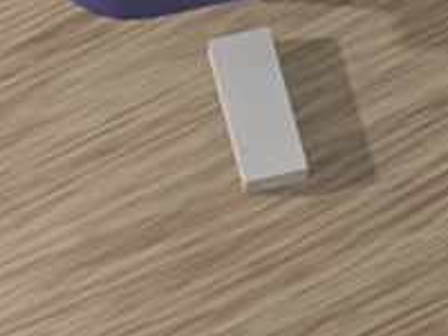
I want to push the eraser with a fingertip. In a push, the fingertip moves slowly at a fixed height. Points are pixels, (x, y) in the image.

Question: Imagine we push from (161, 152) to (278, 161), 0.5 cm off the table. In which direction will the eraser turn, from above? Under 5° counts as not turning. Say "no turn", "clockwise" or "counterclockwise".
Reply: counterclockwise
